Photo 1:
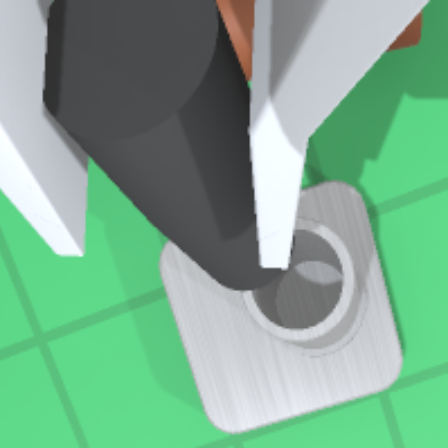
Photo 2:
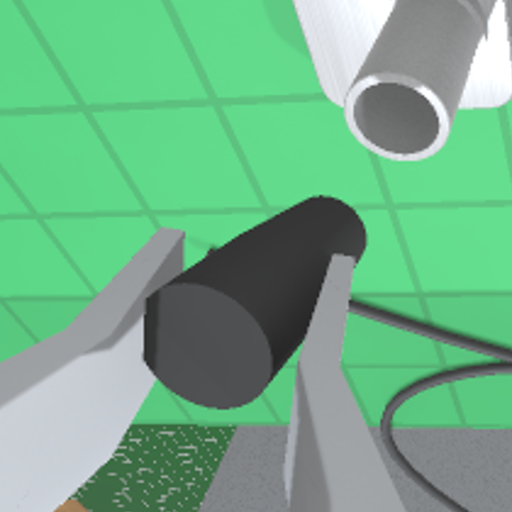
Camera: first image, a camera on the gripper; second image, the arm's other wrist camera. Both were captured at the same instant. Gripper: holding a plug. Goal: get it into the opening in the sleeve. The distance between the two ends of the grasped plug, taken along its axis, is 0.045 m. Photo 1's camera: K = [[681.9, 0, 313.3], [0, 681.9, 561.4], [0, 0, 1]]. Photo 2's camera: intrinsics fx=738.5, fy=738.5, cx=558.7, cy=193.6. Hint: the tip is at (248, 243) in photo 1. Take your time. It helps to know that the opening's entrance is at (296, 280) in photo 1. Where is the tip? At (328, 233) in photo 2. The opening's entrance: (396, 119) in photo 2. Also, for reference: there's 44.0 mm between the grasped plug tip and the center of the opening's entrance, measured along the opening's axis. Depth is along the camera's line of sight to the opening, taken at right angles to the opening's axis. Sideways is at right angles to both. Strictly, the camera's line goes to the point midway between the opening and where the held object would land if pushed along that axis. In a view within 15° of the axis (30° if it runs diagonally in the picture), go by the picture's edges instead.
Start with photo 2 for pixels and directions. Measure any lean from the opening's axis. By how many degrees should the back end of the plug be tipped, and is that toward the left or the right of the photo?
13°, toward the right.

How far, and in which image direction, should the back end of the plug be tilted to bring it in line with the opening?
13° to the right

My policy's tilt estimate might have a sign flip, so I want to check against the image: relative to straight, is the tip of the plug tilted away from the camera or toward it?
The tip is tilted away from the camera.

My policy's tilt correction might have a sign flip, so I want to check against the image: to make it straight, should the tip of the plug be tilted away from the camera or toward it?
The tip should be tilted toward the camera.
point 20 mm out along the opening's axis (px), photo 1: (285, 267)
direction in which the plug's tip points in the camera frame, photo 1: [0.23, 0.06, 0.97]
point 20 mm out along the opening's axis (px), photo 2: (375, 167)
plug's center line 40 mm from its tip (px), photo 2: (220, 332)
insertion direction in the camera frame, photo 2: [0.08, -0.65, 0.76]
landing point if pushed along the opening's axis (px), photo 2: (382, 115)
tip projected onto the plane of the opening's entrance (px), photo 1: (281, 278)

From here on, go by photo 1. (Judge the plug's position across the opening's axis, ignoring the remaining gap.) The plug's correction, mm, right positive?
3.7 mm

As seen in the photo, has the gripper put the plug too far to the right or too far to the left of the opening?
It has put it too far to the left.
